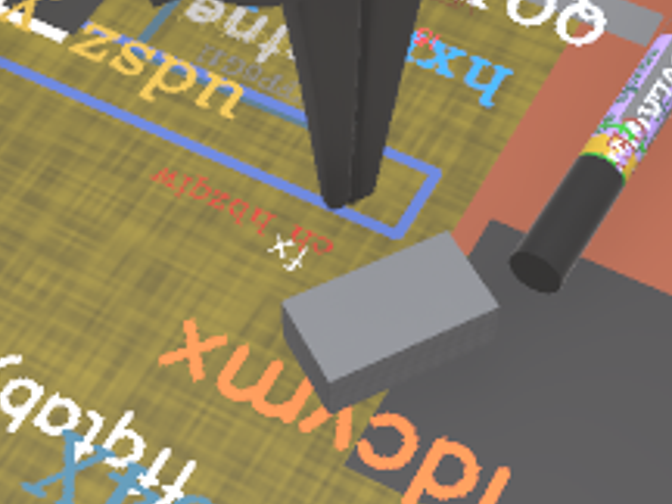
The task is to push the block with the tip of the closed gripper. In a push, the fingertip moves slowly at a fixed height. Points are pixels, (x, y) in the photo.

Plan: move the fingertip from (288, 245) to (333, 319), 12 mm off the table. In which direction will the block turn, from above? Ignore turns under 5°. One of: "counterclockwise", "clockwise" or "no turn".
counterclockwise
